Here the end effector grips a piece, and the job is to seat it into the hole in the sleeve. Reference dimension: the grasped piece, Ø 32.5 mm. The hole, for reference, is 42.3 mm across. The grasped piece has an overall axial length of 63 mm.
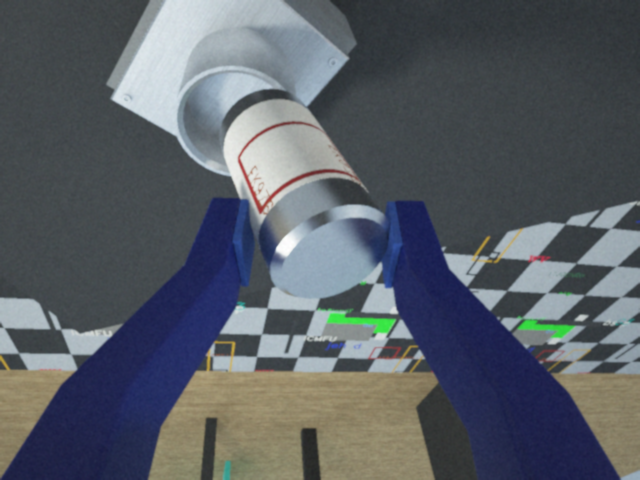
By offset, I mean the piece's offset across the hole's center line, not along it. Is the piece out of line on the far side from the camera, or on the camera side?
On the camera side, 12 mm.

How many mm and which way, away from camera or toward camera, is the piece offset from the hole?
12 mm toward the camera.

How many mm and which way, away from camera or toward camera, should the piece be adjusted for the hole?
12 mm away from the camera.

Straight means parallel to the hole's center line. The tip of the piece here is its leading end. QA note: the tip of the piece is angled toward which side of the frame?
Left

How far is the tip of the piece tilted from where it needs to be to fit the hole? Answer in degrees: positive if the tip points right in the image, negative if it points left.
-15°

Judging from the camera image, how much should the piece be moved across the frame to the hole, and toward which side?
10 mm toward the left

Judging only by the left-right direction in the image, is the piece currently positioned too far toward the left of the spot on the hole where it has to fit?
No

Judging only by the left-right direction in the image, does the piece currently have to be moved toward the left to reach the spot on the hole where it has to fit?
Yes
